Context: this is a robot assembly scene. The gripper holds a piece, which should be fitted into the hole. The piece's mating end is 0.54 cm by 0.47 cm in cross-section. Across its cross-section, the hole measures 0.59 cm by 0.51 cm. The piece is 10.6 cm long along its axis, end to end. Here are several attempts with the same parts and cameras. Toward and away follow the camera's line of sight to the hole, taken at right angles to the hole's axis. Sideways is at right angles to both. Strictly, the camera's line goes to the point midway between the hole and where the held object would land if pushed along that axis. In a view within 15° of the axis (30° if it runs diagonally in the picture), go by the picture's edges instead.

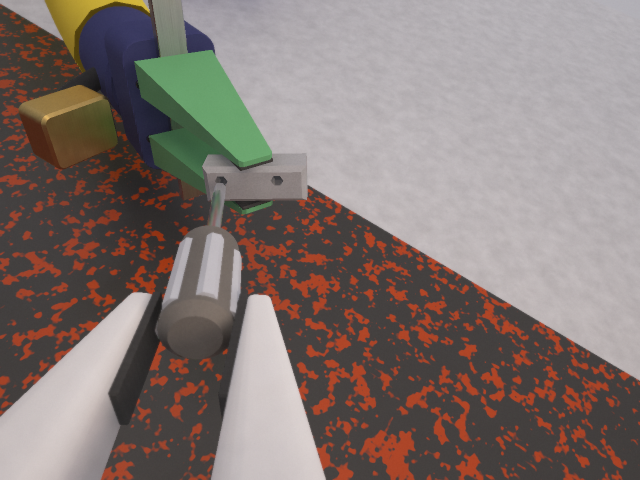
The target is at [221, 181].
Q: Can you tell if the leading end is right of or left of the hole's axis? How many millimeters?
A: Right, 0.6 mm
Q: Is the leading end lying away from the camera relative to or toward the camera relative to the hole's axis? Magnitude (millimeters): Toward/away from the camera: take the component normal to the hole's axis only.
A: Away, 1.1 mm
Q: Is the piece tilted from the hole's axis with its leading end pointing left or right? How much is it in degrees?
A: Left, 4 degrees
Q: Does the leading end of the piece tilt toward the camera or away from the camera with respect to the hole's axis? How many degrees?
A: Away, 9 degrees

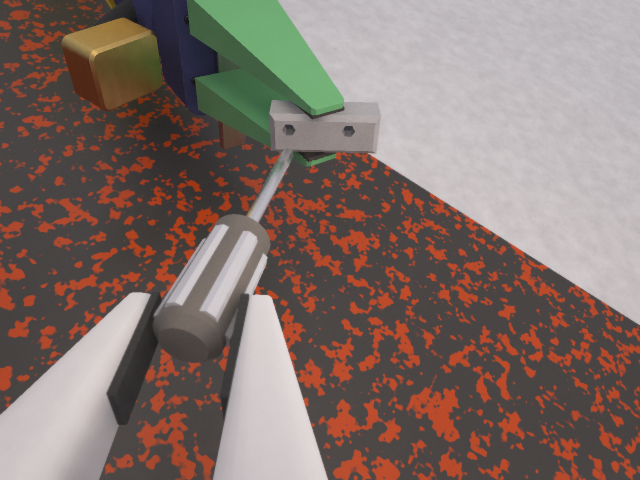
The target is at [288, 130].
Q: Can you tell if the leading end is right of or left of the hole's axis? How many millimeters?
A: Right, 0.8 mm
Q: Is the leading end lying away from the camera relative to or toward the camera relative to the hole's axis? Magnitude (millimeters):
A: Away, 8.2 mm
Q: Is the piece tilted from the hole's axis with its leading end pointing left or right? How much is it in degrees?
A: Right, 12 degrees

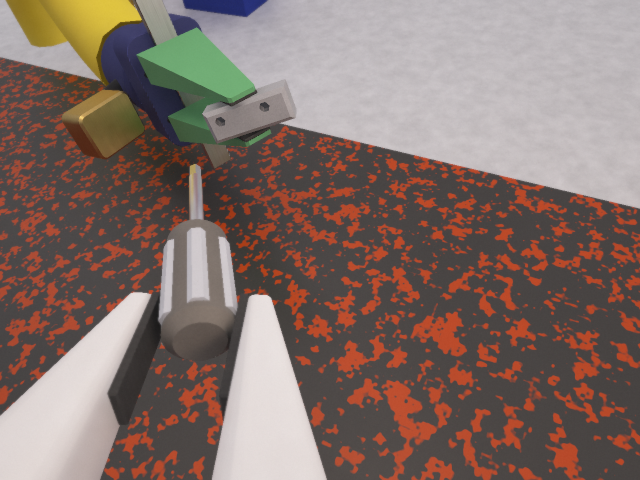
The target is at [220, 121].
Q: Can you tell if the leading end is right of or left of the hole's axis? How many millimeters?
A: Left, 1.0 mm
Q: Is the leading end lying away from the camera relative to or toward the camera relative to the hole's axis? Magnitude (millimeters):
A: Away, 1.1 mm
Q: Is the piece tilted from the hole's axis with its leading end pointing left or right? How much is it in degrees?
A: Left, 11 degrees
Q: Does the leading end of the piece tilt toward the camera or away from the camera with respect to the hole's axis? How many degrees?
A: Away, 7 degrees

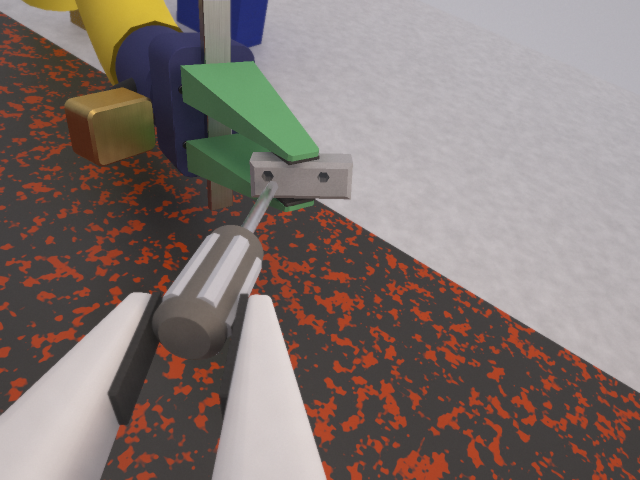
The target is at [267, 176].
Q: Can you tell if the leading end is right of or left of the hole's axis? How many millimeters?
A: Right, 3.4 mm
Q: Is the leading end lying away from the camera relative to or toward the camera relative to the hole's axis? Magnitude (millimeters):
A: Away, 1.8 mm
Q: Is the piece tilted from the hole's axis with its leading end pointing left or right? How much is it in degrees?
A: Right, 7 degrees
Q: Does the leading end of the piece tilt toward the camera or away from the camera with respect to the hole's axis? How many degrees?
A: Toward, 2 degrees

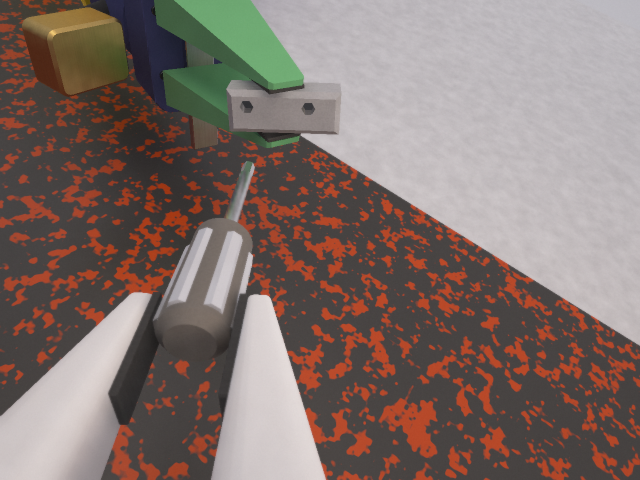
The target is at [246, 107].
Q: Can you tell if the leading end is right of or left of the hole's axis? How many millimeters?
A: Right, 9.3 mm
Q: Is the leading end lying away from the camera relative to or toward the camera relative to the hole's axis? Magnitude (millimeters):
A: Away, 24.7 mm
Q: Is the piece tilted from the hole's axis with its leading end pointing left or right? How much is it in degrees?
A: Right, 1 degree

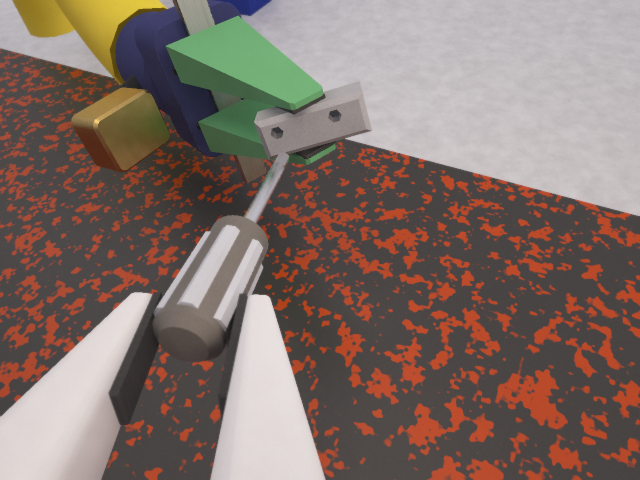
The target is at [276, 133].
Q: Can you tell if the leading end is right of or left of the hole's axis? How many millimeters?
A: Right, 4.8 mm
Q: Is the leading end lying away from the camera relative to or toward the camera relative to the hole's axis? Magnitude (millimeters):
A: Away, 9.3 mm
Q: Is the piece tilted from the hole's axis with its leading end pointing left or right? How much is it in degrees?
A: Right, 10 degrees
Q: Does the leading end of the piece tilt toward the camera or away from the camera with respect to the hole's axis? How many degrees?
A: Toward, 5 degrees

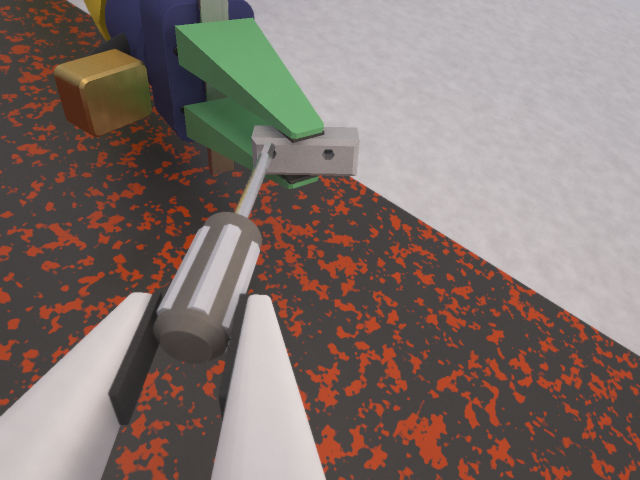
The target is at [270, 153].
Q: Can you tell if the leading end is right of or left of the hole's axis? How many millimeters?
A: Left, 0.9 mm
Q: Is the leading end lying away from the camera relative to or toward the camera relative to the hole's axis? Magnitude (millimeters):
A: Toward, 4.9 mm
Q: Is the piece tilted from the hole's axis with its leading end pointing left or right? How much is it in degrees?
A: Right, 6 degrees
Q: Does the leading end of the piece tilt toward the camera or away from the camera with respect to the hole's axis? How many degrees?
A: Toward, 6 degrees

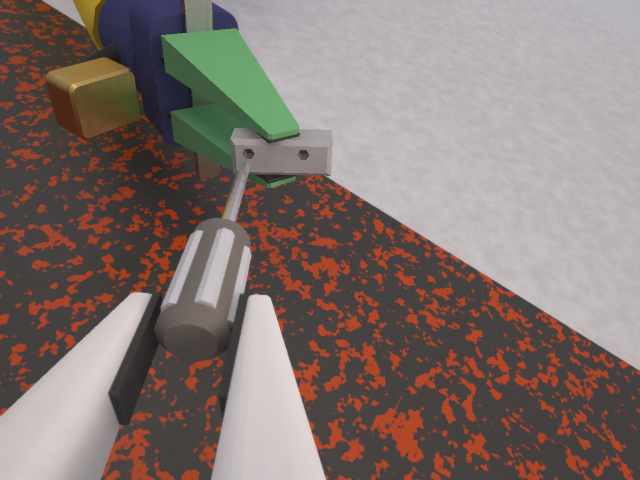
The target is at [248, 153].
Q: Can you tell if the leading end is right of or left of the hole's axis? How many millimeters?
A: 0.0 mm
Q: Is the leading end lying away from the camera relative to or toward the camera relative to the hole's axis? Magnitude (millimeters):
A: 0.0 mm
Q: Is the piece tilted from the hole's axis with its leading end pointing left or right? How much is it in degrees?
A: 0 degrees
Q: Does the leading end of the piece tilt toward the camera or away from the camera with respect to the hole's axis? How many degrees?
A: 0 degrees
